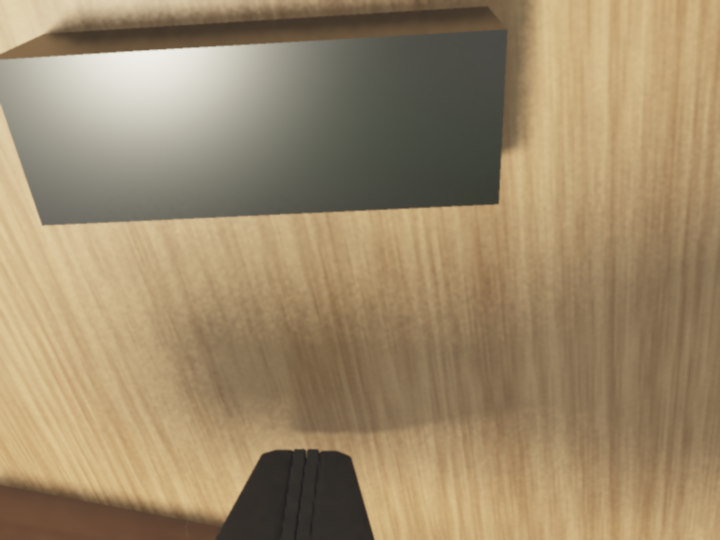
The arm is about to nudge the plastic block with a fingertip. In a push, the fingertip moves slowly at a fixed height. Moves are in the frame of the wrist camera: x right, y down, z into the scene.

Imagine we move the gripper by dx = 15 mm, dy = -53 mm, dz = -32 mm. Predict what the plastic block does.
It slides, and turns counterclockwise by about 30° (seen from above).
